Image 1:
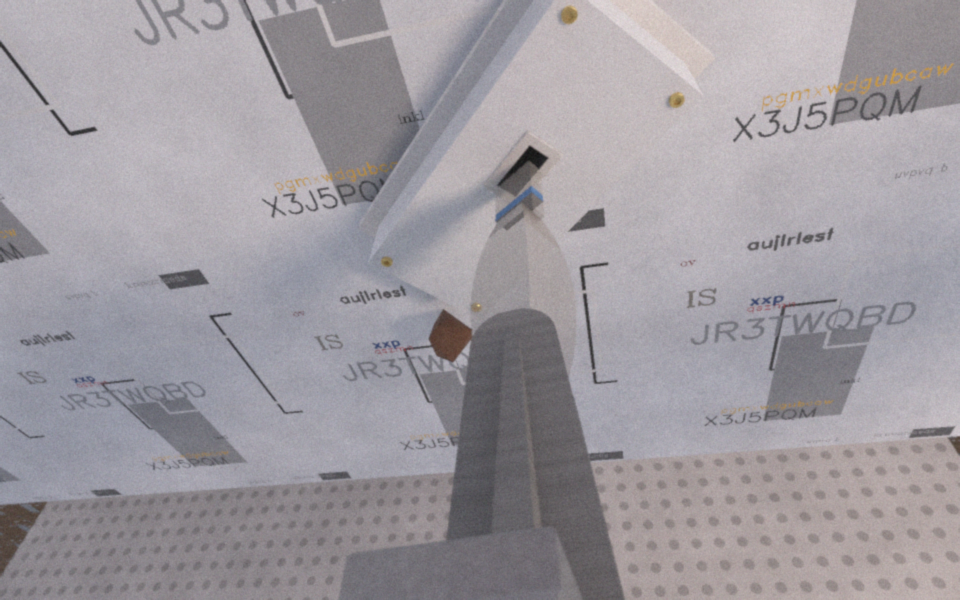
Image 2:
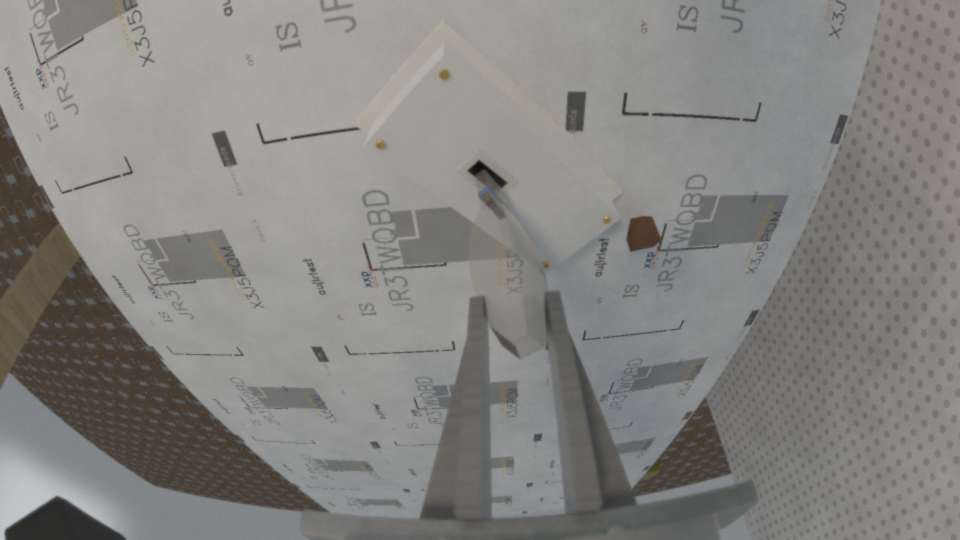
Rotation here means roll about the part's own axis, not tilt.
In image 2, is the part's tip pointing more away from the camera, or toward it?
away
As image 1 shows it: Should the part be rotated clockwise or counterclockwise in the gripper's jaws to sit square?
clockwise
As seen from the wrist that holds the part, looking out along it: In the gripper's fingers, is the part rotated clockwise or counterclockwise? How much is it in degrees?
31 degrees counterclockwise
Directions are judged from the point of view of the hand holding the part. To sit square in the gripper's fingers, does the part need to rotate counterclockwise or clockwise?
clockwise
